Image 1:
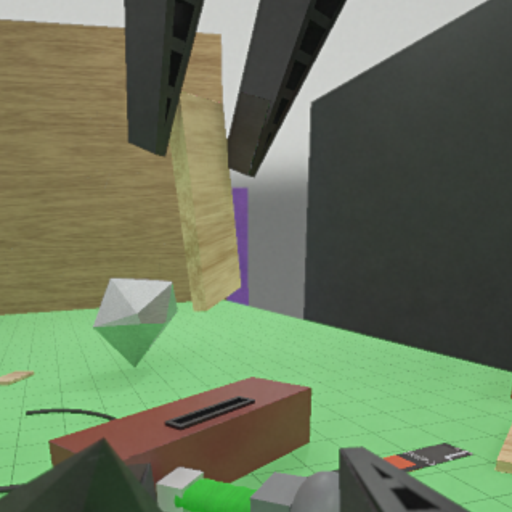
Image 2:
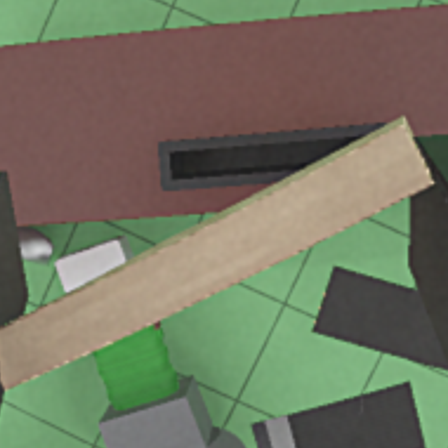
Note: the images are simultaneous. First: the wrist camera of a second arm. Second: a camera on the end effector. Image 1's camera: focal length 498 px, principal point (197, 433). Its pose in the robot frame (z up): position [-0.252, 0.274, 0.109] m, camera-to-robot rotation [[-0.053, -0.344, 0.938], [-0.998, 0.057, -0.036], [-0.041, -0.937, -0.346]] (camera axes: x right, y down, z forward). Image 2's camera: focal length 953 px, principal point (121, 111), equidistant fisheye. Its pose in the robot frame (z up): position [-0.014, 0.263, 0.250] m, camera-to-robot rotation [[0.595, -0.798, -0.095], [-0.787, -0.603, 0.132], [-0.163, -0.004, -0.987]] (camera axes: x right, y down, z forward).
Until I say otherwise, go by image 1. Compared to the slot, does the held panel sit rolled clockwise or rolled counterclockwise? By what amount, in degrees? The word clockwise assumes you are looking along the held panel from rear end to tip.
23 degrees counterclockwise

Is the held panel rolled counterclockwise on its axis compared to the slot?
Yes

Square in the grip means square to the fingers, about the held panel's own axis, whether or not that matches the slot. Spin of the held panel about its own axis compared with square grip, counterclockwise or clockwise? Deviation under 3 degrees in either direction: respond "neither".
Counterclockwise

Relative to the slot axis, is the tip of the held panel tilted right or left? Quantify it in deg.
5 degrees right

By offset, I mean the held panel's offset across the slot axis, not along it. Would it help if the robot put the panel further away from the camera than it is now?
Yes

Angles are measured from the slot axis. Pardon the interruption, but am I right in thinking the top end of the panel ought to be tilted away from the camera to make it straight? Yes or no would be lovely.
Yes

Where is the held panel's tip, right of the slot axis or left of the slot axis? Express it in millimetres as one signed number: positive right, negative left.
5

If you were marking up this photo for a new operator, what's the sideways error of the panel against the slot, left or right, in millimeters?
Right, 5 mm
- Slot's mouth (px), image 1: (212, 409)
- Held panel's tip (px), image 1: (219, 298)
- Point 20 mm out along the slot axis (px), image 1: (210, 369)
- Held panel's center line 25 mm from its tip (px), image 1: (212, 238)
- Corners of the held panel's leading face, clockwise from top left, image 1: (193, 312), (229, 287), (241, 286), (207, 311)
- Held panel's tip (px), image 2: (288, 196)
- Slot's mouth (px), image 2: (275, 157)
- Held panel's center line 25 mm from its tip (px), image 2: (267, 212)
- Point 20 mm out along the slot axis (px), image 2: (274, 162)
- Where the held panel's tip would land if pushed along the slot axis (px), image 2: (286, 177)
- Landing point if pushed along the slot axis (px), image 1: (222, 410)

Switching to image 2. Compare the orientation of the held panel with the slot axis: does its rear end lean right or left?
Left

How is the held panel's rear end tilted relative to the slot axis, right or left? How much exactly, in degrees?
8 degrees left
